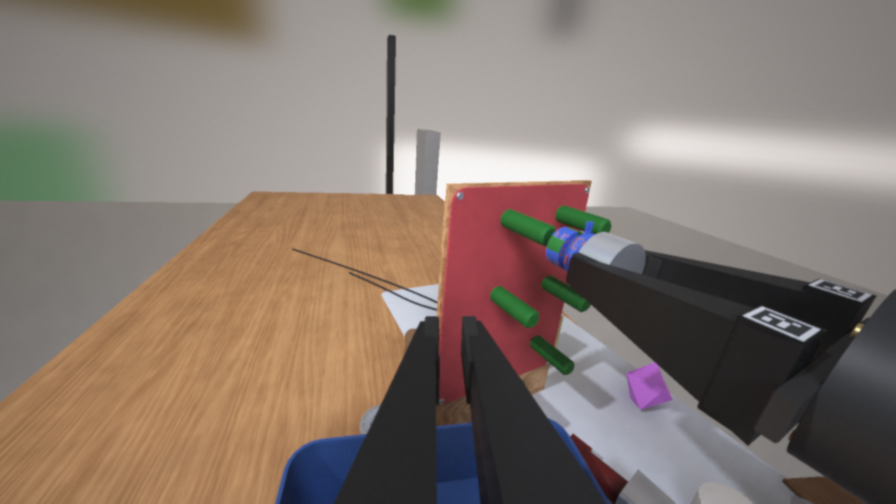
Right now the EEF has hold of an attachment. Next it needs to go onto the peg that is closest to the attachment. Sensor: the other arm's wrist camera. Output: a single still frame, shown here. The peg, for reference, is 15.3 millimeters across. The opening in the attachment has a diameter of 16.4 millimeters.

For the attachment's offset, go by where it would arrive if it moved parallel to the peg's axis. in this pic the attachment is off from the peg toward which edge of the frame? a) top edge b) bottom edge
b
